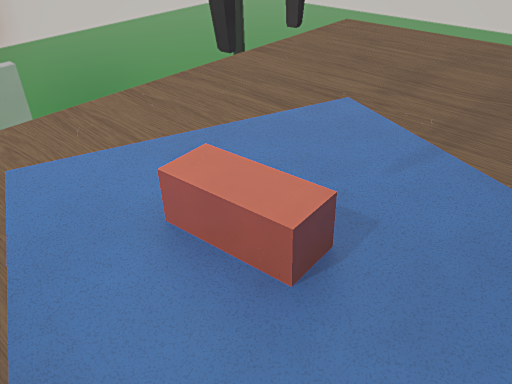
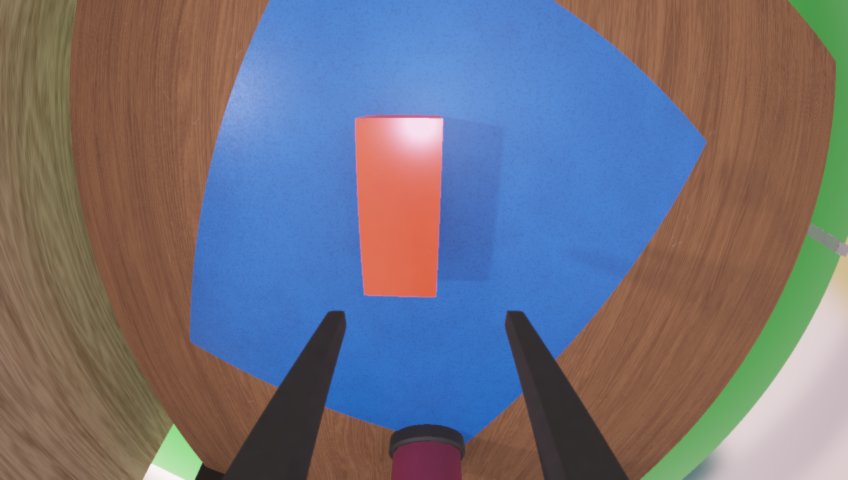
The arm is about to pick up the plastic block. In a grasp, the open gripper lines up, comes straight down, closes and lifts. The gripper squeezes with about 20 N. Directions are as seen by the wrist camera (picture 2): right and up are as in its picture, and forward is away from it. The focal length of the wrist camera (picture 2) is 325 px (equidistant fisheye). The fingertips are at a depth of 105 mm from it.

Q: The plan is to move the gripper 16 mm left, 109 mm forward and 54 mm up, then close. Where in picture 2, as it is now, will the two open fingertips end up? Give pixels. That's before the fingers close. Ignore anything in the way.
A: [360, 198] and [441, 197]

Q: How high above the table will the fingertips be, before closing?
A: 3 mm

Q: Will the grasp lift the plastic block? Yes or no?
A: Yes
